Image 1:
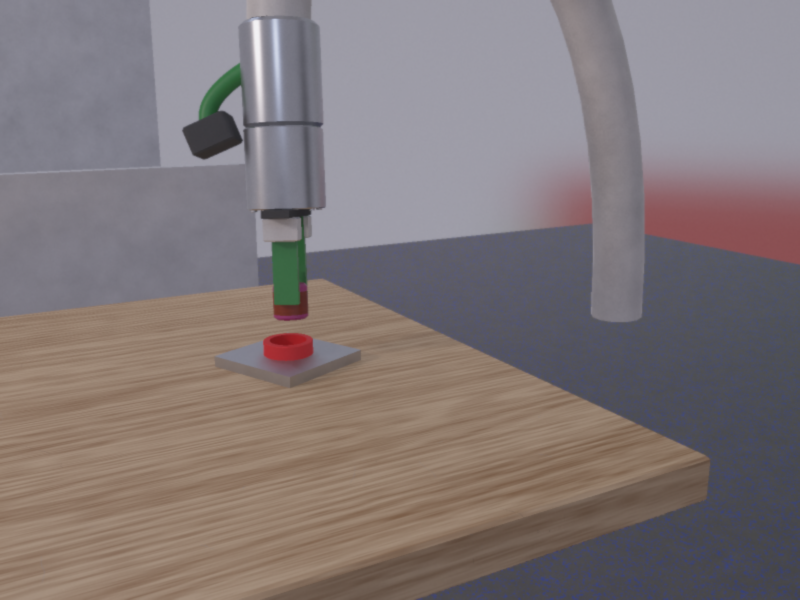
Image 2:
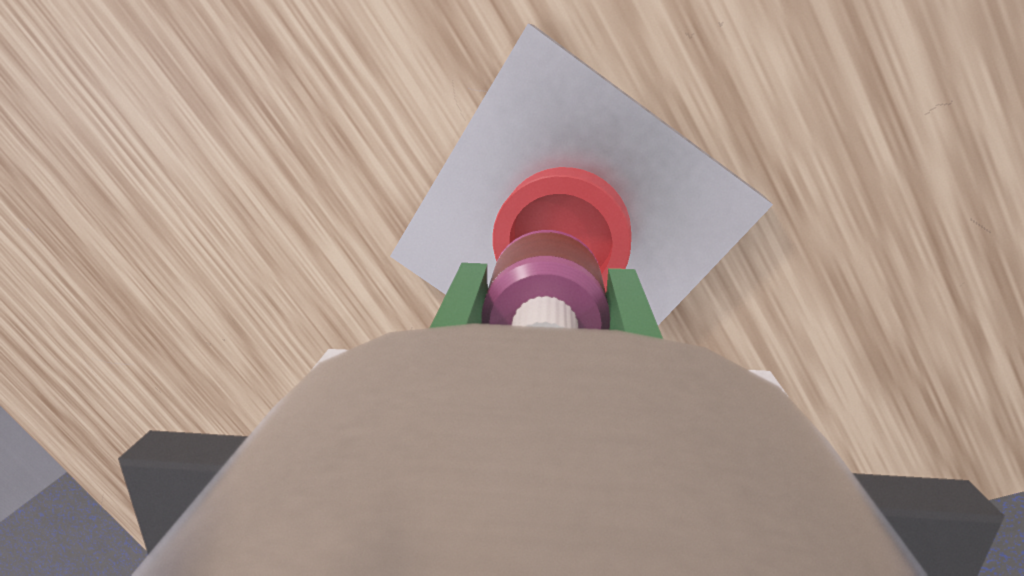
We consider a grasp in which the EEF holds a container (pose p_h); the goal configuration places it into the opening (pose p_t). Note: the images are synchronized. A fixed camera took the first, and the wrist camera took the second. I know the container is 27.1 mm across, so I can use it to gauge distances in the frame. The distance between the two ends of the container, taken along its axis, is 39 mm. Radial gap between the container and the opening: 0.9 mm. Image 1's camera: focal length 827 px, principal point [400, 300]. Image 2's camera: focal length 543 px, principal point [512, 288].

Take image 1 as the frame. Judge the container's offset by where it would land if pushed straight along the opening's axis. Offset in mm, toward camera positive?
2 mm

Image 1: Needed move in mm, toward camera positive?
-2 mm

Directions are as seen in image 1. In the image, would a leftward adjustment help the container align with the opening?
Yes

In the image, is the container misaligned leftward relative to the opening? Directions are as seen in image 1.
No

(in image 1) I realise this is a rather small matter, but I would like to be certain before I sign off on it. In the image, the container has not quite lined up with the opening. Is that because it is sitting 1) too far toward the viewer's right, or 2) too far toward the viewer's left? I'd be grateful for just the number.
1

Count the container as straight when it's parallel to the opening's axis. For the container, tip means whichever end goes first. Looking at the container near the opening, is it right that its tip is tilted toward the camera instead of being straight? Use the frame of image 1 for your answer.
Yes
